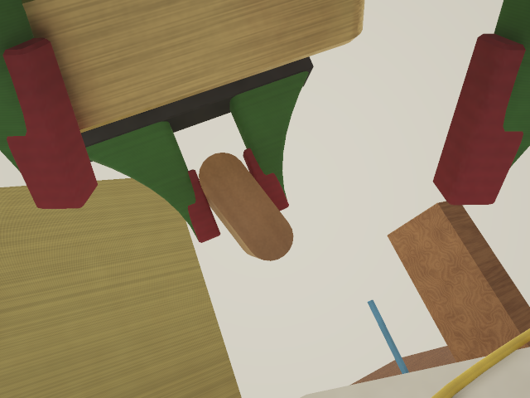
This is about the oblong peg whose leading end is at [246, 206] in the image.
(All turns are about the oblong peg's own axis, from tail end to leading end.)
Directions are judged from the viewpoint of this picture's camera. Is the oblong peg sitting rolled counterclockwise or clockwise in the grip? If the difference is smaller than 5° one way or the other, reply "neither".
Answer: Counterclockwise
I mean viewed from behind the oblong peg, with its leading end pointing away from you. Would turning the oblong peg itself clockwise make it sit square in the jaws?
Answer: No
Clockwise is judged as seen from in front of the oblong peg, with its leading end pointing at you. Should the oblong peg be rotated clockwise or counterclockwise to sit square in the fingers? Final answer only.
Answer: Clockwise
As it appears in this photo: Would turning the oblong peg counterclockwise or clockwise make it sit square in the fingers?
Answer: Clockwise
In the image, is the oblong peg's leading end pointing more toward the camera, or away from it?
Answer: Toward
